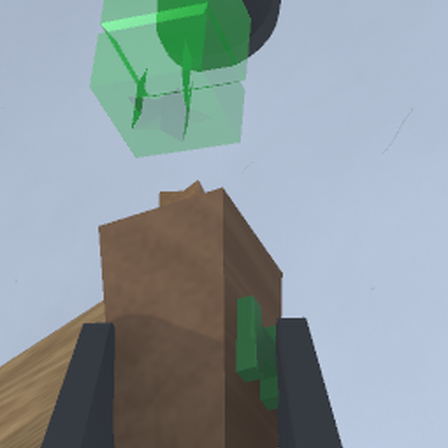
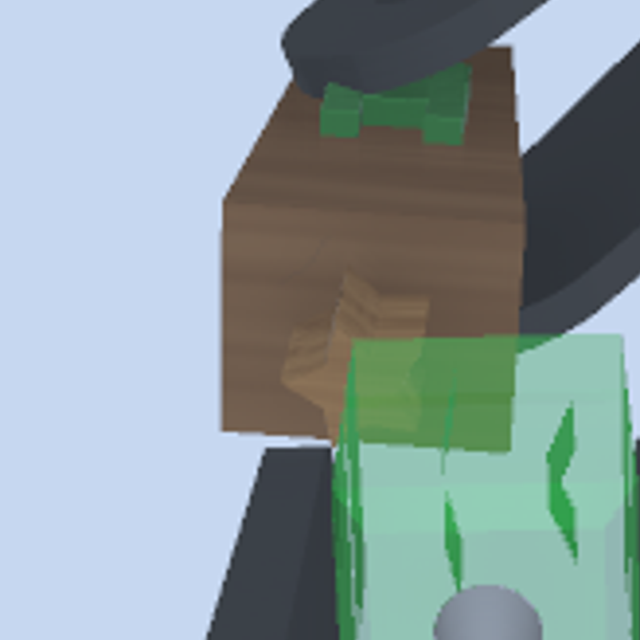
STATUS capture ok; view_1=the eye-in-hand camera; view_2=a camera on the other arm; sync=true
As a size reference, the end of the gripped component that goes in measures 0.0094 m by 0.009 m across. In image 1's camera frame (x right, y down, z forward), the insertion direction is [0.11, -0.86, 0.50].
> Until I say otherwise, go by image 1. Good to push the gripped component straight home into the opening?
Not yet. Swing the gripped component's rear end 6° to the left and 6° further from the camera, pivoting on its leading end. Turn it 5° clockwise, as seen from its rear end. Move the gripped component 4.7 mm to the left and 7.3 mm nearer to the camera. Then guide it straight in.
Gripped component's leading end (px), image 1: [191, 201]
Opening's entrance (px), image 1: [166, 115]
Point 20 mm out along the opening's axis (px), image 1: [150, 242]
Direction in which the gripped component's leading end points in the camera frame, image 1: [0.00, -0.81, 0.59]
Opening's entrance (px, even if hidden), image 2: [490, 456]
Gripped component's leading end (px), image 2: [356, 390]
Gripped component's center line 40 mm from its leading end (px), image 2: [407, 134]
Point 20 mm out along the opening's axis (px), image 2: [492, 340]
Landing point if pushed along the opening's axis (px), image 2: [349, 440]
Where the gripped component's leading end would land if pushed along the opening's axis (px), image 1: [196, 151]
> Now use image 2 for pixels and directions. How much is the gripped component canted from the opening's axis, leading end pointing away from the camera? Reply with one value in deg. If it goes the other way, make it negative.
+8
